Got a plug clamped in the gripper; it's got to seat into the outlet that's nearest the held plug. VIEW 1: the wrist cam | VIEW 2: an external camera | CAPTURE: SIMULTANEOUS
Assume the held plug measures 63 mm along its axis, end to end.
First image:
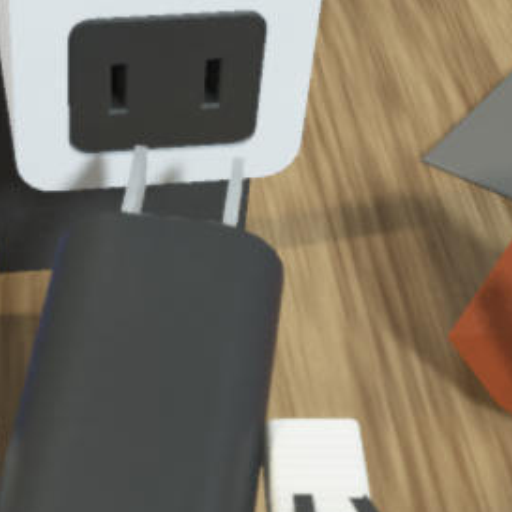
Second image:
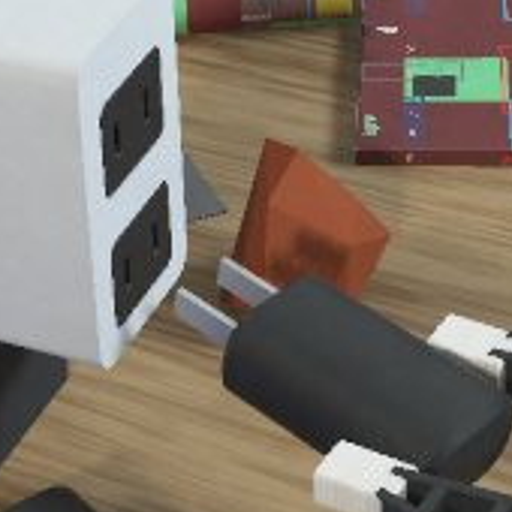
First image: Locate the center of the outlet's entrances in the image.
(165, 86)

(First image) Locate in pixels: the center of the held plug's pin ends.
(189, 167)

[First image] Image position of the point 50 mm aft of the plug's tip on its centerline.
(130, 489)

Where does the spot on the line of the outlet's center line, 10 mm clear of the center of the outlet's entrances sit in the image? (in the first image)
(178, 129)

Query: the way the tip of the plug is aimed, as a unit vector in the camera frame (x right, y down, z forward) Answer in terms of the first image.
[0.16, -0.83, 0.53]

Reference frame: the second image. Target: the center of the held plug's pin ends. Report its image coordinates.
(198, 284)

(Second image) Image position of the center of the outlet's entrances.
(142, 254)

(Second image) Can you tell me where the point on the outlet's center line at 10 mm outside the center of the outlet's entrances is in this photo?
(190, 265)

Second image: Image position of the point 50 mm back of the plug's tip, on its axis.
(412, 423)

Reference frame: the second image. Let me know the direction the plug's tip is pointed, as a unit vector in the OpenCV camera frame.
[-0.64, -0.48, 0.60]

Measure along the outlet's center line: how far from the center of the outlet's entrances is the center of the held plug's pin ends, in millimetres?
10.7 mm

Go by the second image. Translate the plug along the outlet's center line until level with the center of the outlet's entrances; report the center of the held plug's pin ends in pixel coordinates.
(147, 272)

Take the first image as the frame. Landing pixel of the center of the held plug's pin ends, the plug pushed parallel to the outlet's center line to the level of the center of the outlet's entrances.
(175, 120)

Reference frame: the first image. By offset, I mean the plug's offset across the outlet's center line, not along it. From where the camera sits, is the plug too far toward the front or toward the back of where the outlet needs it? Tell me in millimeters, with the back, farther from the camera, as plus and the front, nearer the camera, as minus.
+5.7 mm

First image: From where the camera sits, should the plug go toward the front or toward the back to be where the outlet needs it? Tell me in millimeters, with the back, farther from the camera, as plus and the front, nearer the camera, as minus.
-5.7 mm

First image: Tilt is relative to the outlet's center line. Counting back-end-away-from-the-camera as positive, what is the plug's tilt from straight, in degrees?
4.7 degrees

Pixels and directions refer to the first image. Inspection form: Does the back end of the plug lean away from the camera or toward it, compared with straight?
The back end leans 4.7° away from the camera.

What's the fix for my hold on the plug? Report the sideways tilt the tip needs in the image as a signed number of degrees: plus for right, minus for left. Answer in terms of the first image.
-19.1°

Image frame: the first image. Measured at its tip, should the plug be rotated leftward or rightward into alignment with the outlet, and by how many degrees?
Leftward, 19.1°
